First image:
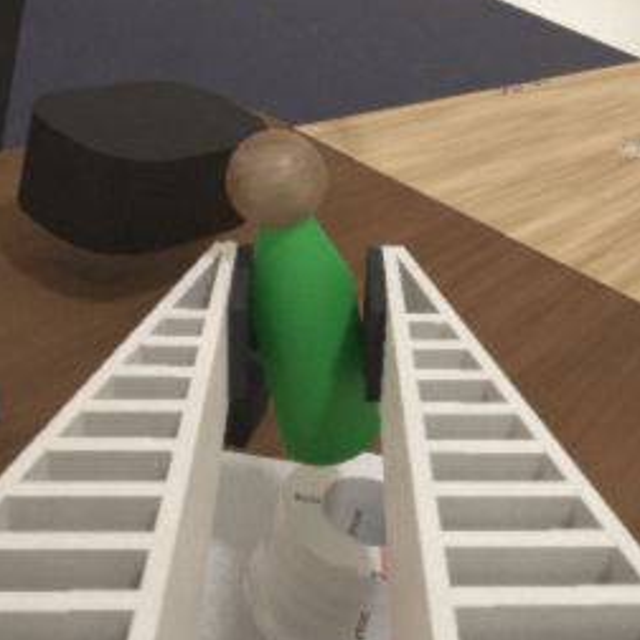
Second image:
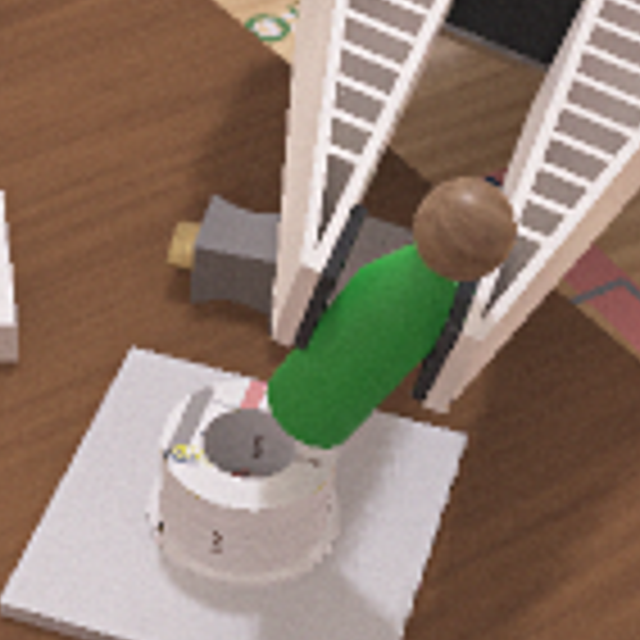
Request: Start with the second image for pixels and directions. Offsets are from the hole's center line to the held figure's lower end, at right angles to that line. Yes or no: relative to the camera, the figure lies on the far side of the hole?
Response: No
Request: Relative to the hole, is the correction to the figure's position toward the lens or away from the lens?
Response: Away from the lens
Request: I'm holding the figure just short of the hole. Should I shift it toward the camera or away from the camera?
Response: I should shift it away from the camera.
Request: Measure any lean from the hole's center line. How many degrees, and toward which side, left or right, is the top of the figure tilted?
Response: 24 degrees, right
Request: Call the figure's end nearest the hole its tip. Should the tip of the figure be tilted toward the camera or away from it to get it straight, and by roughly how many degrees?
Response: Toward the camera, 5°
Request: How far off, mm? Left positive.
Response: -9 mm
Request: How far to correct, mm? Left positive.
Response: 9 mm
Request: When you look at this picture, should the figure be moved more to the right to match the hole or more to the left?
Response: left
